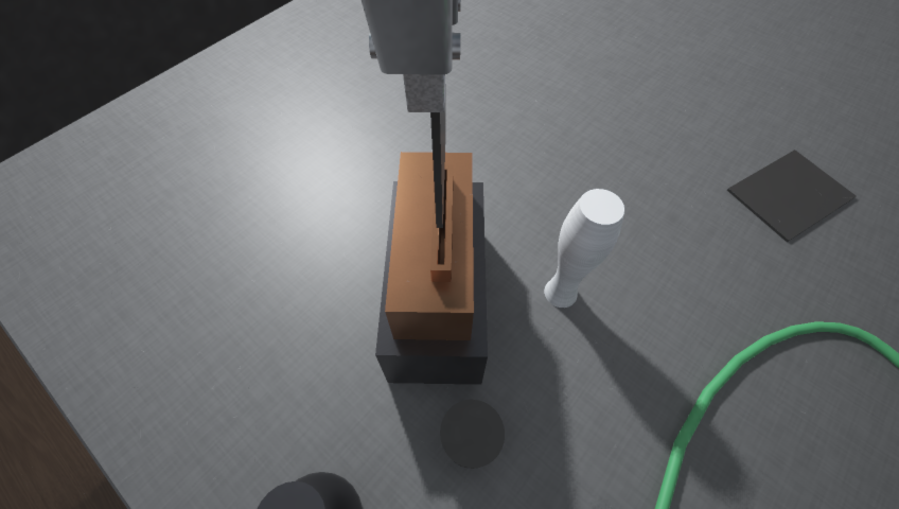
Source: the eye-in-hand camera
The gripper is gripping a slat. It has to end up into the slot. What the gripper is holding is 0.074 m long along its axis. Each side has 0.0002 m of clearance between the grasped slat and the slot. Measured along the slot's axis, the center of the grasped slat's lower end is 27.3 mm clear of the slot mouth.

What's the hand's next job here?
It's lined up and straight, so slide it straight in.
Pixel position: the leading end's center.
(441, 174)
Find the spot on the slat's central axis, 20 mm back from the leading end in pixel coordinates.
(440, 138)
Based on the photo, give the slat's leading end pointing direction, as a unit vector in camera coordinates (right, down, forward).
[0.00, 0.51, 0.86]
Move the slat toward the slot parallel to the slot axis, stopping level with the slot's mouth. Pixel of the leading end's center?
(442, 213)
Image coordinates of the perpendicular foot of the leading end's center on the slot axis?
(441, 174)
